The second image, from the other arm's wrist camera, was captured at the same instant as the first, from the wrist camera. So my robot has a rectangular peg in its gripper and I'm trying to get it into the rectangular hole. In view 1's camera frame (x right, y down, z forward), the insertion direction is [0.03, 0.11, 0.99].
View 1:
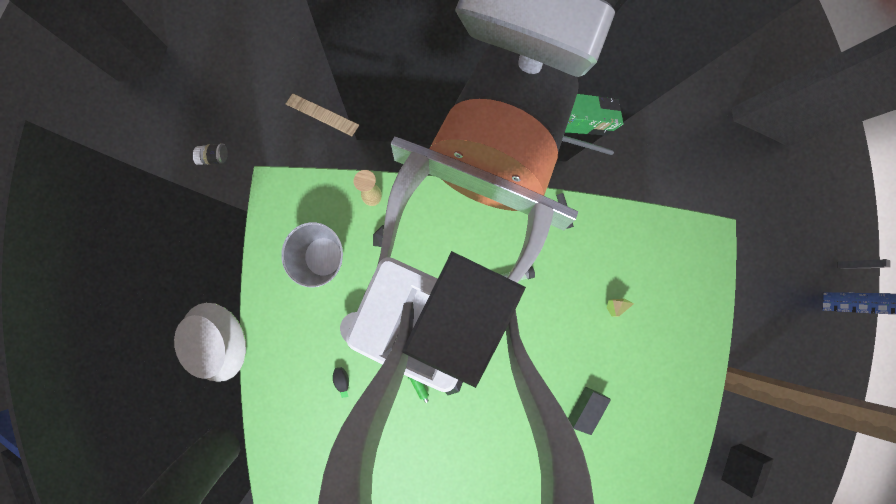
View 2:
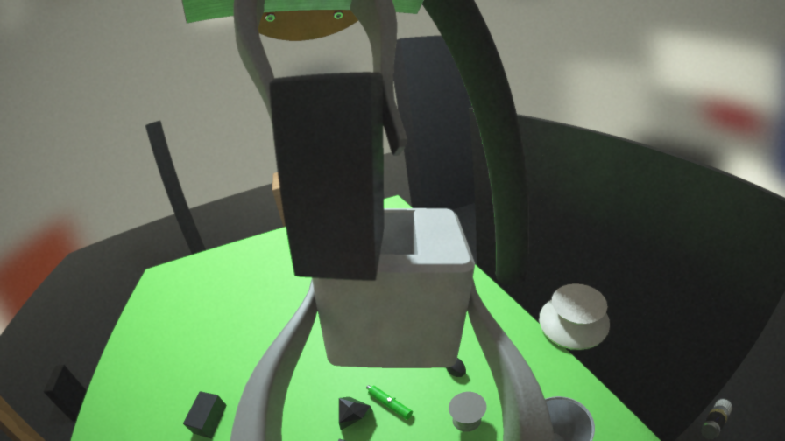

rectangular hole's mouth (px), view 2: (382, 229)
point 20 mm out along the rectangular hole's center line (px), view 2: (382, 182)
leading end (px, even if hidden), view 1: (462, 310)
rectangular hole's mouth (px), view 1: (421, 333)
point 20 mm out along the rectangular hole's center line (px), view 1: (416, 338)
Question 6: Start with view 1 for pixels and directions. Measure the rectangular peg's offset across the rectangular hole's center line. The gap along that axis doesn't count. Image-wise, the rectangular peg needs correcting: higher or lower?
Lower
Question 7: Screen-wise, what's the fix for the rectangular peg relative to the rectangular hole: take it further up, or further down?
Take it further down on the screen.
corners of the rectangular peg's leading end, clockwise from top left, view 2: (323, 229), (381, 230), (372, 281), (299, 277)
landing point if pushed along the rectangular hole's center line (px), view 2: (344, 252)
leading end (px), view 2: (344, 251)
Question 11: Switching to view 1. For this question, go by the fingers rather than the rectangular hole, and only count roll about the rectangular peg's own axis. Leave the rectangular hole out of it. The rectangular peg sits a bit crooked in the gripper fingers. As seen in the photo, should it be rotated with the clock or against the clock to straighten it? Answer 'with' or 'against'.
against
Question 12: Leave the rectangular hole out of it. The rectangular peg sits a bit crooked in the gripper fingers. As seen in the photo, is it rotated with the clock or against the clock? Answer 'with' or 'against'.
with
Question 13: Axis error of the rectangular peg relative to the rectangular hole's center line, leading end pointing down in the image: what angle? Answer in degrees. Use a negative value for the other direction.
0
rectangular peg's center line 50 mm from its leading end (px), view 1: (463, 318)
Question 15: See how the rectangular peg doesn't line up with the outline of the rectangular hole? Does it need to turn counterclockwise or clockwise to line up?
counterclockwise
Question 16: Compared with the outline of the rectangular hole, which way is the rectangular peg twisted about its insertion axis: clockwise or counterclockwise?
It's twisted clockwise.
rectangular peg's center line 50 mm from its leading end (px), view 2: (335, 108)
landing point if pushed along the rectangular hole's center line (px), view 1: (462, 310)
